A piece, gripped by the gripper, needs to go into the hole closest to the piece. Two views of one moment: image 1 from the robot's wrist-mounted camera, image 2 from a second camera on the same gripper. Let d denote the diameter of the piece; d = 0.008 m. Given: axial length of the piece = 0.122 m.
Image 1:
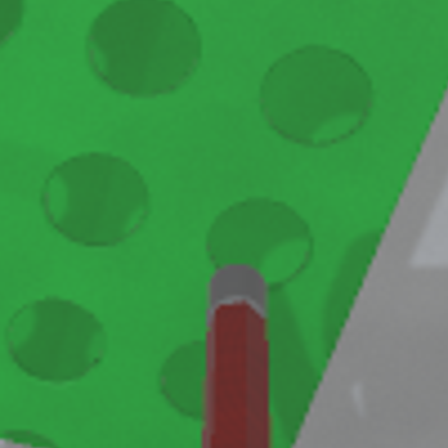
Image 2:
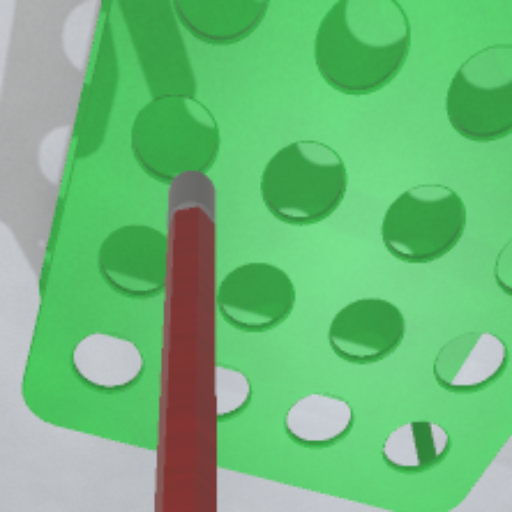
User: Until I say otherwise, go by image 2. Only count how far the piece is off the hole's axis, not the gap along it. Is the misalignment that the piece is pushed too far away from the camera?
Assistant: Yes

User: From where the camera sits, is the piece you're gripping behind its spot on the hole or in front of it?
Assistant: Behind

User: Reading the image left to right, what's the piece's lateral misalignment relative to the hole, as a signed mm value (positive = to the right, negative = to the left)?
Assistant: +3.1 mm

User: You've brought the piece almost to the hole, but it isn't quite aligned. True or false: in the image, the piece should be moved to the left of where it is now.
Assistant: True

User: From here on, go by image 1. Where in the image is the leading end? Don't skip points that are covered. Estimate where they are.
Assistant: (237, 286)

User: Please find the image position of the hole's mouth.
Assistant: (259, 247)

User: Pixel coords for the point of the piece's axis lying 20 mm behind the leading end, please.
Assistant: (236, 354)

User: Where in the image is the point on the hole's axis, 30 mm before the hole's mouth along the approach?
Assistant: (259, 341)

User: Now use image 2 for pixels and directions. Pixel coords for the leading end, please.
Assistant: (192, 190)

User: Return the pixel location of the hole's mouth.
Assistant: (175, 141)

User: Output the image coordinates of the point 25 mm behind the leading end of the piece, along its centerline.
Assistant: (190, 272)

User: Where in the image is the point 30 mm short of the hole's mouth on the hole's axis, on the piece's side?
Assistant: (172, 230)

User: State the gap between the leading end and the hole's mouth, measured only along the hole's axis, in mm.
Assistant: 15.5

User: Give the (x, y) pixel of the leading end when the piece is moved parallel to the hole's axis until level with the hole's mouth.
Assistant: (192, 147)

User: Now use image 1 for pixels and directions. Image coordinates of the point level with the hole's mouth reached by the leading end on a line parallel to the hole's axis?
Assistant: (238, 241)
